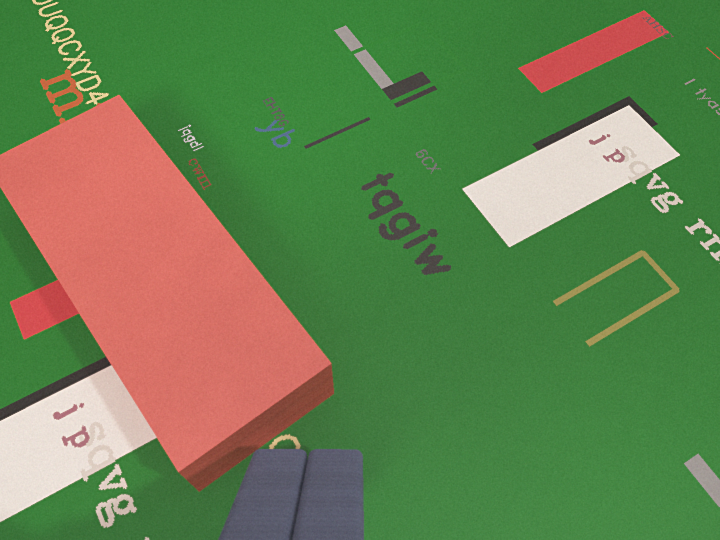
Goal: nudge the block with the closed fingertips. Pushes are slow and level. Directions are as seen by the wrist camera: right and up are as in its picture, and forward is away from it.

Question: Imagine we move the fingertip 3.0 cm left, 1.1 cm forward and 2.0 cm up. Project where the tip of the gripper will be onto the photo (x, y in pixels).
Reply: (175, 381)

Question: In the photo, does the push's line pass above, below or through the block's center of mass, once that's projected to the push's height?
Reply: Below it

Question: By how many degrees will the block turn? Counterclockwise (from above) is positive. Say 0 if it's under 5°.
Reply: -13
